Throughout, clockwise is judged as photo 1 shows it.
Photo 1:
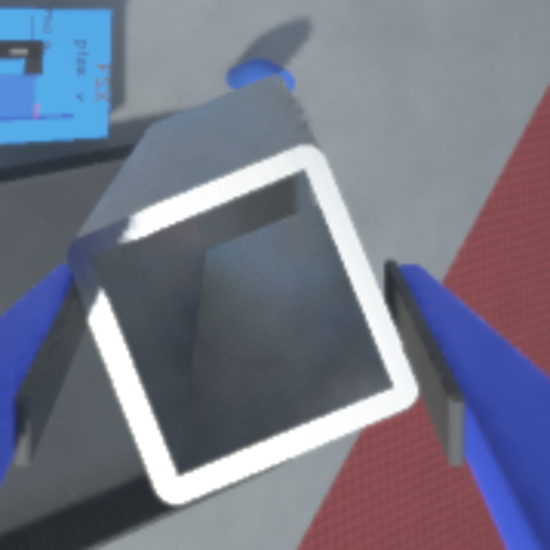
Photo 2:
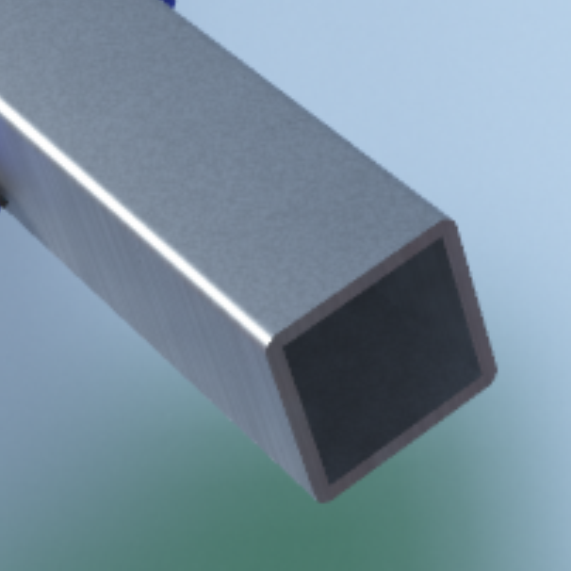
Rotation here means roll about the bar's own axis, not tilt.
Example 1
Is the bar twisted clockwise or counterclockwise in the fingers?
Counterclockwise
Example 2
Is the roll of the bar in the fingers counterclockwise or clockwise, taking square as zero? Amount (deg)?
Counterclockwise, 22°
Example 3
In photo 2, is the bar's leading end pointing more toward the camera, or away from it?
Toward
